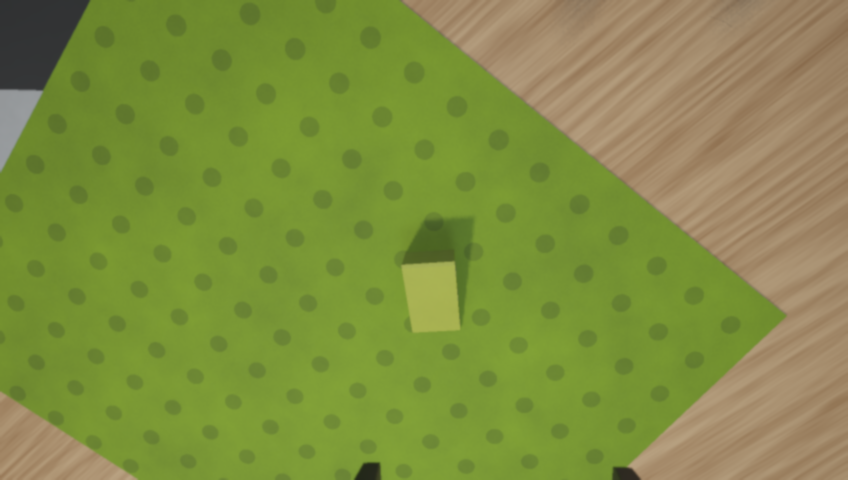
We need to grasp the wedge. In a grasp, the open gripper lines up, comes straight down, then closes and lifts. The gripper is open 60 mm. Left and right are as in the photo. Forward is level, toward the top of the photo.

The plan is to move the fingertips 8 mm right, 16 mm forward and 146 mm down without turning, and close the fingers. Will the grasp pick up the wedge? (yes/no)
no
